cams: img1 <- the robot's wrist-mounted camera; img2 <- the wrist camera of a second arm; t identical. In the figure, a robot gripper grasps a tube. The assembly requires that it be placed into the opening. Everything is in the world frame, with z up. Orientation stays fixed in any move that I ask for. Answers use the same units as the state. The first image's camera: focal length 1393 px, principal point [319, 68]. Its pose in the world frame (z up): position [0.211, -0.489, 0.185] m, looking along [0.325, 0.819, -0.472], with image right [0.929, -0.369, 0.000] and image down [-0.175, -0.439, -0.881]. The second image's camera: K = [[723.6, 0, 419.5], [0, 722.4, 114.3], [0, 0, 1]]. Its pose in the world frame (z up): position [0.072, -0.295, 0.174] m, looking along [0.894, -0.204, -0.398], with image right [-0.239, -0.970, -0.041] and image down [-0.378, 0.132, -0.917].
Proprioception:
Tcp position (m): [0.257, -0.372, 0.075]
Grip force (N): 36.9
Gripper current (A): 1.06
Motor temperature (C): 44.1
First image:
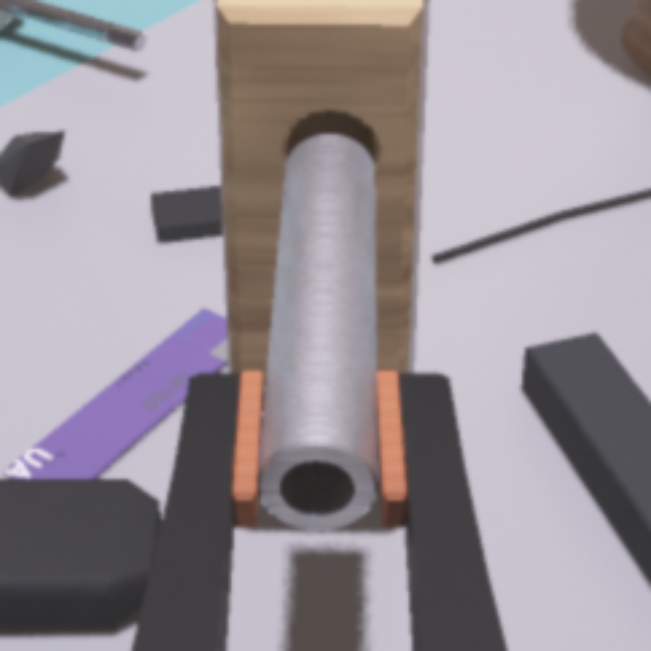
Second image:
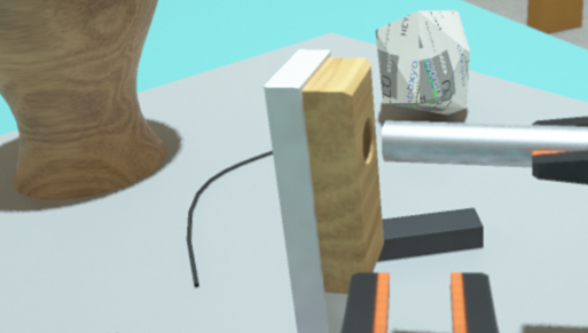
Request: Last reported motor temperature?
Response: 44.1 C
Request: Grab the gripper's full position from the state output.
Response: [0.257, -0.372, 0.075]
